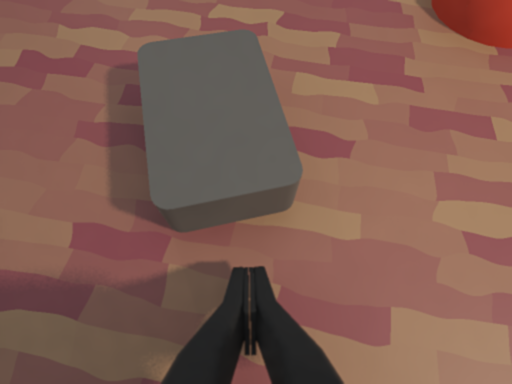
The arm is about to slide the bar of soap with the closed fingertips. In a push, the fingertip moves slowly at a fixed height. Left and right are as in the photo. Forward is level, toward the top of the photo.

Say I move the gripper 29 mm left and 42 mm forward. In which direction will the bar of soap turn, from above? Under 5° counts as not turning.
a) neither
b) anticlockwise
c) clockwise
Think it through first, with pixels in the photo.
The push goes from (249, 284) to (181, 179).
In the photo, it goes mostly up.
The center of mass is at (214, 124).
The push's line passes left of the center of mass.
Pushing up, left of the center of mass, turns it clockwise.
Answer: c

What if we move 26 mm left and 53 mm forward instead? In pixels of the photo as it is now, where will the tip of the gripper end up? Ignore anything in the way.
(190, 158)
